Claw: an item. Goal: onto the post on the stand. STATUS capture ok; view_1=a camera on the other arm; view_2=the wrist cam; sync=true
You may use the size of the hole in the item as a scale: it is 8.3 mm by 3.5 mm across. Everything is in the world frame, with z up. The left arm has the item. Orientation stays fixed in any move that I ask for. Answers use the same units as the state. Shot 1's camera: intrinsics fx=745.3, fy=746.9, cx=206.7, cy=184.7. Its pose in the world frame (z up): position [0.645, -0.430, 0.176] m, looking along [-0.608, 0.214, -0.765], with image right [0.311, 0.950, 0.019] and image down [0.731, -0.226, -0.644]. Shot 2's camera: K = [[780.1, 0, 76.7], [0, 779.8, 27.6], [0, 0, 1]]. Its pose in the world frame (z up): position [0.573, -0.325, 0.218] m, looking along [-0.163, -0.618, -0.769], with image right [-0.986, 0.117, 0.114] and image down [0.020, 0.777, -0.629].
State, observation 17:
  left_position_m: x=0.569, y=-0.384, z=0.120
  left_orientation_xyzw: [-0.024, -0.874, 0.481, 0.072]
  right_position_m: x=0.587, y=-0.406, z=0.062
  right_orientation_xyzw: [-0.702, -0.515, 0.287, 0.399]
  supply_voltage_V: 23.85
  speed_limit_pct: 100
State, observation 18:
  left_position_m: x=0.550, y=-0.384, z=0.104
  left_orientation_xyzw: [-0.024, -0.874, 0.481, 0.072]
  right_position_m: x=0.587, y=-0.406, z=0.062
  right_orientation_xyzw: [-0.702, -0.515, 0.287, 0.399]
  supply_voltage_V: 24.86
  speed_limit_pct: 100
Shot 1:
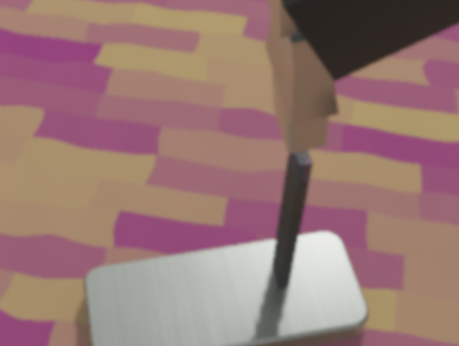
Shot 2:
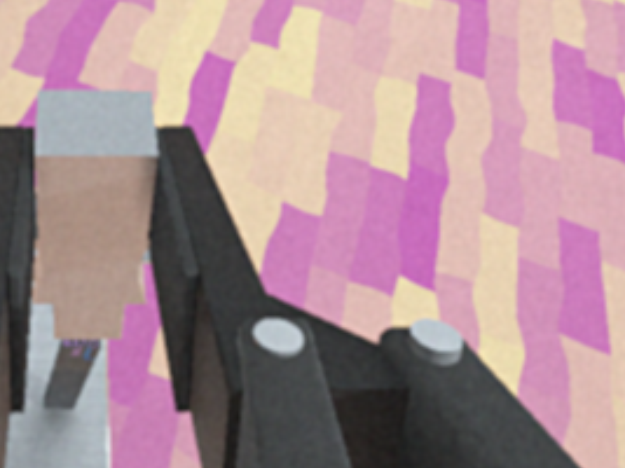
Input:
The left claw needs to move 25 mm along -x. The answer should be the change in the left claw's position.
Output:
x=-0.025, y=0.000, z=0.000
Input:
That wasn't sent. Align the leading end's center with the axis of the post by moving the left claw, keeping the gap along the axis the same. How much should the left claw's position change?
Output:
x=0.000, y=0.001, z=0.000
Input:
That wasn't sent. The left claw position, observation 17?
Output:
x=0.569, y=-0.384, z=0.120
